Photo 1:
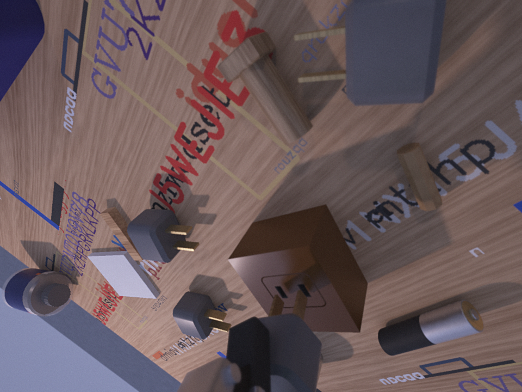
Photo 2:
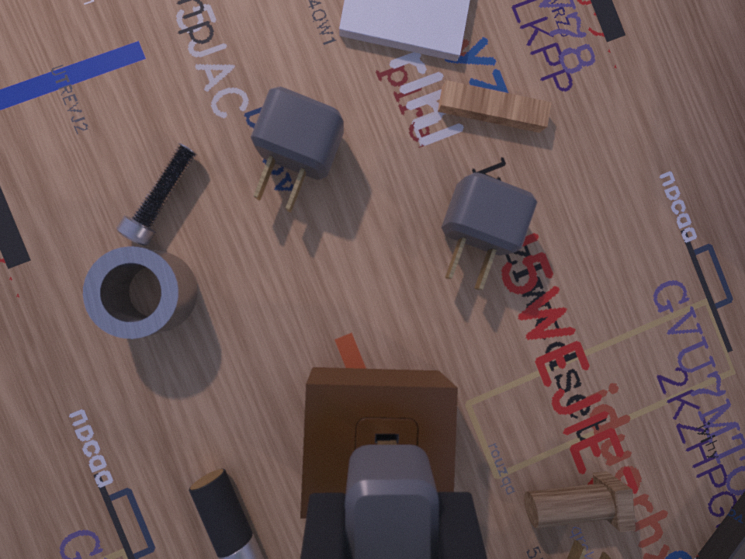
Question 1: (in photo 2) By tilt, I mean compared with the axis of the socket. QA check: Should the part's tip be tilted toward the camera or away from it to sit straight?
The tip should be tilted 4° away from the camera.

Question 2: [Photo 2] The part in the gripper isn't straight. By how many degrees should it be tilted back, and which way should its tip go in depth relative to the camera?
4°, tip away from the camera

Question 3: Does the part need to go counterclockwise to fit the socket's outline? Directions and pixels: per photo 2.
No

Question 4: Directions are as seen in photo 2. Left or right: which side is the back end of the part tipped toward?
Left
